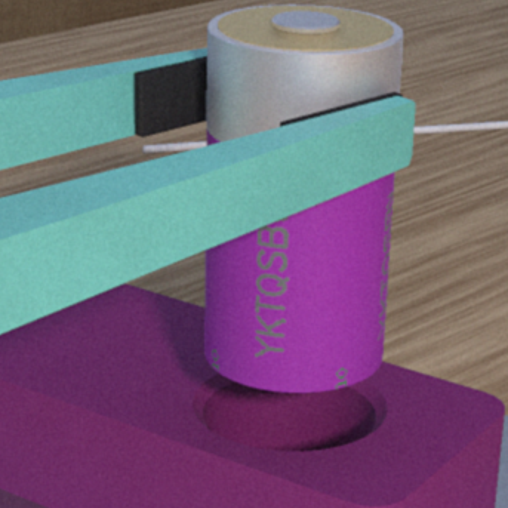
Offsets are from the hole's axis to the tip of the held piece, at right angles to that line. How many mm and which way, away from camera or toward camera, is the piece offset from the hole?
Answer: 6.2 mm toward the camera.

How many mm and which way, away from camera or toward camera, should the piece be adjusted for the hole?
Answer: 6.2 mm away from the camera.
